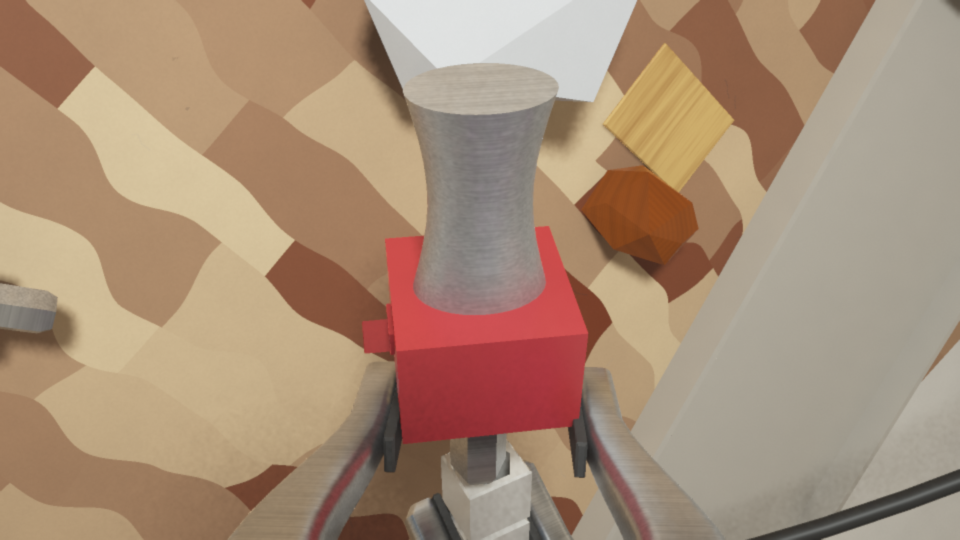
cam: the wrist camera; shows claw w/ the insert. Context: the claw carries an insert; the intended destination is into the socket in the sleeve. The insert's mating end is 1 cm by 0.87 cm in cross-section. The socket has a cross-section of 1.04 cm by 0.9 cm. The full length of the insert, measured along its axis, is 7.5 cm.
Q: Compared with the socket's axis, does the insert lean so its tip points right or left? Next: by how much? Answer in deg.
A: 1° left

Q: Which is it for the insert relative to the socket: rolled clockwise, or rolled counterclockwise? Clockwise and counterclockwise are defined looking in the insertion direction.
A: clockwise

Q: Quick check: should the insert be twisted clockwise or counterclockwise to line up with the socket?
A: counterclockwise

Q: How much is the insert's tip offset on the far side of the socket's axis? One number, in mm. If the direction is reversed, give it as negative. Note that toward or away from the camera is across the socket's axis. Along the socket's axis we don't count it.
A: -5.0

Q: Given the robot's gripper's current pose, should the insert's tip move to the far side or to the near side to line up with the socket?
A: far side

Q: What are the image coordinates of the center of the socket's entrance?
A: (486, 463)

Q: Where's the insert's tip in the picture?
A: (478, 469)

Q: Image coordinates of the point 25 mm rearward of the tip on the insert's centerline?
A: (478, 369)

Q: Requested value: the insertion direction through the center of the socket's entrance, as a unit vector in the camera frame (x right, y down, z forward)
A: [0.00, 0.80, 0.60]

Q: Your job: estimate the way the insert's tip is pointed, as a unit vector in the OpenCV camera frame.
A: [-0.01, 0.79, 0.61]

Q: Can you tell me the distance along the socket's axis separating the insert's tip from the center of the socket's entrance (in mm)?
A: 4.2

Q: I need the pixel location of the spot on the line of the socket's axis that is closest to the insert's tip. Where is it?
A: (486, 448)
